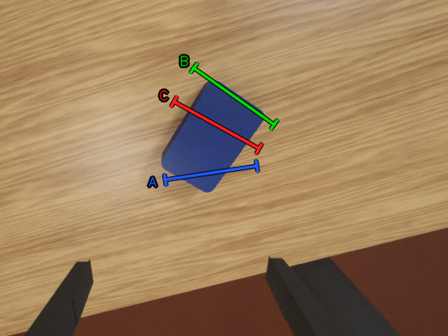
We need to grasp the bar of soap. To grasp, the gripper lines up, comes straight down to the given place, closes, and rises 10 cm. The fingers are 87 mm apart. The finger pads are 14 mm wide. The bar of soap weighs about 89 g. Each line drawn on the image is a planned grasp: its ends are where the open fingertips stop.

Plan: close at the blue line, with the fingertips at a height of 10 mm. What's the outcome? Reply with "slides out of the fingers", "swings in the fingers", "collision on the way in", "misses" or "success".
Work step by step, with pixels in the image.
Open fingertips: (165, 179) and (256, 165)
Way in: clear.
The fingers overlap it by 15 mm from their tips.
They meet a corner or a slope.
That's too steep for friction to hold.
Answer: slides out of the fingers
